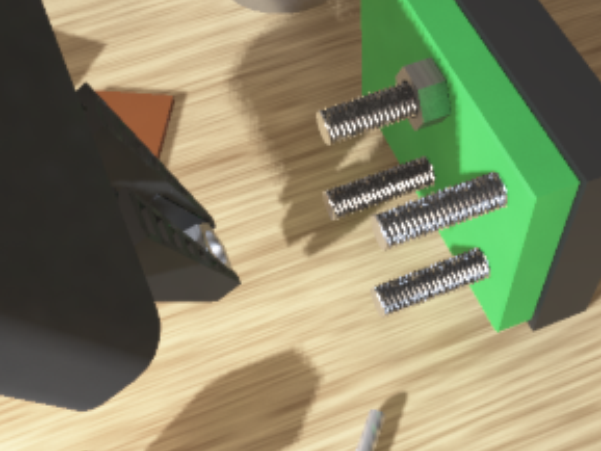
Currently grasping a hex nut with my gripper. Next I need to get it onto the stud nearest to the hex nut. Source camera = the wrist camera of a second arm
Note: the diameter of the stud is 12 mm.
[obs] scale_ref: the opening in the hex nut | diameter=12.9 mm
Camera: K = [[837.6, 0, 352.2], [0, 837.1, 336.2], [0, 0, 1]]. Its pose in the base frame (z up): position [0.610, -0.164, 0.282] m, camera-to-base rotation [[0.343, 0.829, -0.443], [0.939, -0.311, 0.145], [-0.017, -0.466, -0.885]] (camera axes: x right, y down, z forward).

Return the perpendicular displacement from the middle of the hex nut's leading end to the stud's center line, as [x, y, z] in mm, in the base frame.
[-0.7, 0.0, 0.0]
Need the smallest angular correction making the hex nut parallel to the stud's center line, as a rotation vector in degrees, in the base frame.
[-21, -1, 3]
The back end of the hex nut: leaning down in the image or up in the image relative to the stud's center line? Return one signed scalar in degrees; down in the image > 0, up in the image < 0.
9
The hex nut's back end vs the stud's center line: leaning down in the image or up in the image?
down
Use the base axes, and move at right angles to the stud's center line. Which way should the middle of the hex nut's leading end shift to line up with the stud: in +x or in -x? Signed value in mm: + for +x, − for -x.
-1
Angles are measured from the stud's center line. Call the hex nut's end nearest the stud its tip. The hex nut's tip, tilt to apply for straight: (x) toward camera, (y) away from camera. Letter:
y
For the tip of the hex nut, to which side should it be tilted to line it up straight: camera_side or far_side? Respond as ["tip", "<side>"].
["tip", "far_side"]
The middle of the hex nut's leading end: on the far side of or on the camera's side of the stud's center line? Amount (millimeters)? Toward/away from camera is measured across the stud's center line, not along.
Unclear from this view: probably between 6 mm to the camera's side and 10 mm to the far side. A closer look or another angle would help.
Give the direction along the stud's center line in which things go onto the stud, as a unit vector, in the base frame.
[-0.05, 1.00, 0.00]
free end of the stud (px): (328, 206)
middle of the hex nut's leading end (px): (216, 247)
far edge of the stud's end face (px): (325, 207)
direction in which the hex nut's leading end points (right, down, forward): [0.88, -0.45, -0.18]
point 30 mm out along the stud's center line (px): (251, 232)
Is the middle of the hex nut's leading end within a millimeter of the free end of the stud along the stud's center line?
no
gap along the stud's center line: 44 mm
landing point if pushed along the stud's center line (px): (328, 207)
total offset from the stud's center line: 1 mm
